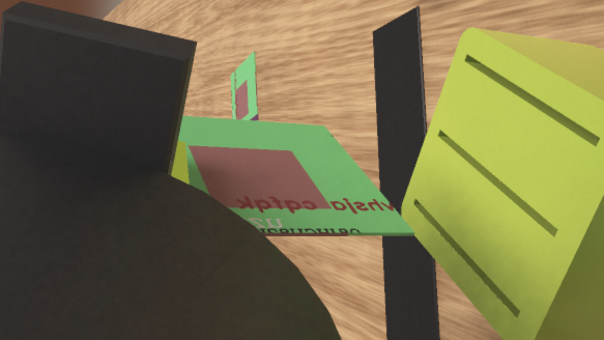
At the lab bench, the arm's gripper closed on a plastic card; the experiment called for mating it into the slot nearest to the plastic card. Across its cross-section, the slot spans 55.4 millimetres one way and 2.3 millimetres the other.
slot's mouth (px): (489, 177)
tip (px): (363, 173)
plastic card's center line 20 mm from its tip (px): (294, 170)
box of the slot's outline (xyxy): [437, 129, 556, 237]
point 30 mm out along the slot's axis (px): (402, 173)
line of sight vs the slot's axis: 49°
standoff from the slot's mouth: 42.3 mm
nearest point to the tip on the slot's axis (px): (362, 172)
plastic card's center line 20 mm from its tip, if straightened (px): (294, 171)
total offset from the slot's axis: 0.6 mm
